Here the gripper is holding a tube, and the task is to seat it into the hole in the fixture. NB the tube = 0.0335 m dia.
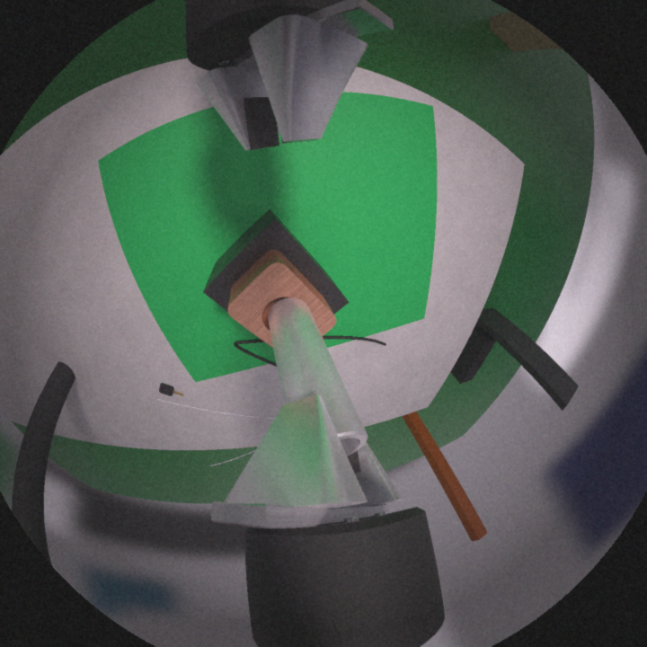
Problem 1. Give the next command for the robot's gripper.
Shift the tube 4.3 mm left and 1.3 mm toward the camera. Then push it straight in.
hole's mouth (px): (283, 316)
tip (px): (289, 316)
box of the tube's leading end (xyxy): [268, 297, 310, 333]
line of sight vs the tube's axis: 35°
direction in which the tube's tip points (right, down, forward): [-0.29, -0.58, 0.77]
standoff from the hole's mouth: 0.6 mm
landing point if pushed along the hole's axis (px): (289, 316)
